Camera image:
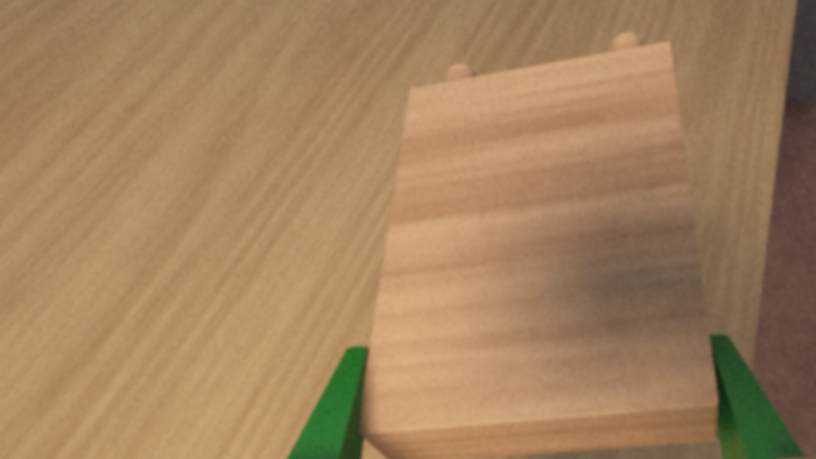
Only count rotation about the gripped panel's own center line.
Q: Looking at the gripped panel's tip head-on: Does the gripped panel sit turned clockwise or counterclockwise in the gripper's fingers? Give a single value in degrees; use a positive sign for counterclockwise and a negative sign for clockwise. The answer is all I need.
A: -12

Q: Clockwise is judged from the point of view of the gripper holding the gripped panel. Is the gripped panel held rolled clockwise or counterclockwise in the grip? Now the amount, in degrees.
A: Counterclockwise, 12°
